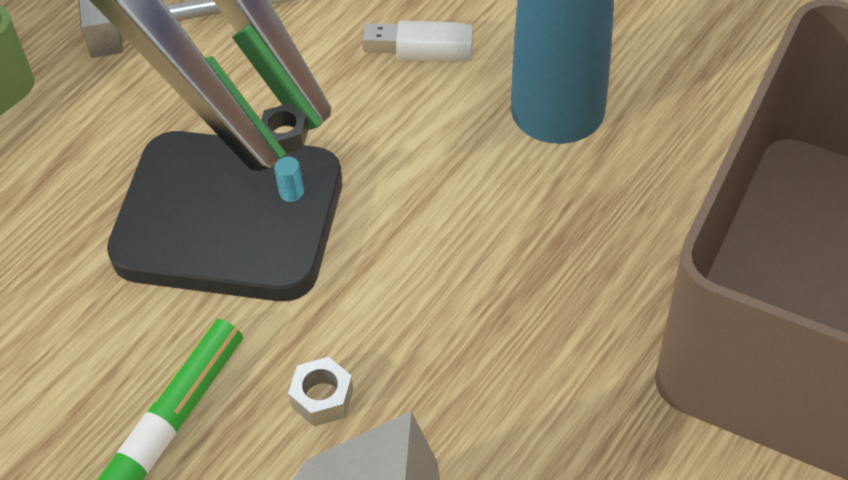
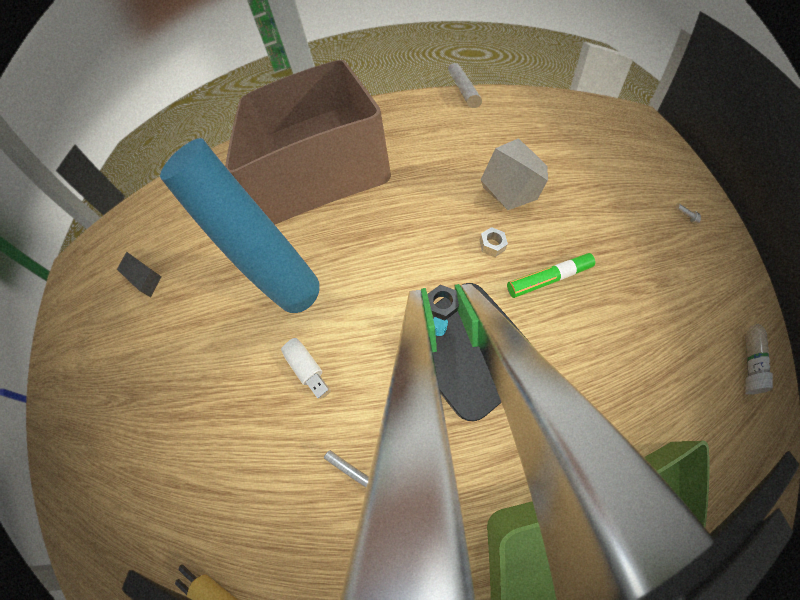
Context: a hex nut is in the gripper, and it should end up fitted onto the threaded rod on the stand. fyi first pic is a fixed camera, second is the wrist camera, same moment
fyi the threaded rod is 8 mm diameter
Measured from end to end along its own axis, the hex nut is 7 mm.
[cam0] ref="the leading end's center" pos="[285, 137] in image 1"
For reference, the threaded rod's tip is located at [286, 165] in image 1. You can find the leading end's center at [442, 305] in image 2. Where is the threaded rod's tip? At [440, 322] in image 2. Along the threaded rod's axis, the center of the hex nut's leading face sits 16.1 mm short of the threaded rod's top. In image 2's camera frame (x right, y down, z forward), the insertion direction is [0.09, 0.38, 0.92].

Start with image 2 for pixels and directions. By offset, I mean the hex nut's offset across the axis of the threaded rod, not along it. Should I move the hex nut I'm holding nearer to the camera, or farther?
I should move it nearer.
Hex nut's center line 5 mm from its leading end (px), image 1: [283, 126]
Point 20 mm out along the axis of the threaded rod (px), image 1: [278, 122]
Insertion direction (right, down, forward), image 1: [0.04, 0.59, 0.81]
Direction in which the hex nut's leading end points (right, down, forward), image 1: [0.04, 0.59, 0.81]
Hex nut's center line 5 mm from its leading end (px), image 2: [442, 301]
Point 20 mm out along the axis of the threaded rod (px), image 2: [442, 307]
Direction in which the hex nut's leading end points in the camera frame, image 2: [0.08, 0.38, 0.92]
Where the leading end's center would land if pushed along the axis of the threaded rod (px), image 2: [440, 317]
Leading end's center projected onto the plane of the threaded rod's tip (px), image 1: [291, 171]
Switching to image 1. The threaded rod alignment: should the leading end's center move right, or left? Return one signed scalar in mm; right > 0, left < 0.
-1.0
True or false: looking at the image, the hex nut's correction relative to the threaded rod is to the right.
False
